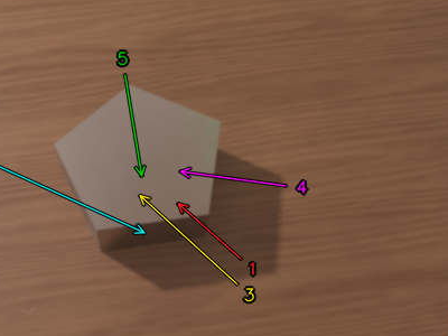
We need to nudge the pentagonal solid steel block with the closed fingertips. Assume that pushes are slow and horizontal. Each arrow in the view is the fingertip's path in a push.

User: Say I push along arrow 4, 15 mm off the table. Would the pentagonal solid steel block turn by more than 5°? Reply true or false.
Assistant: false
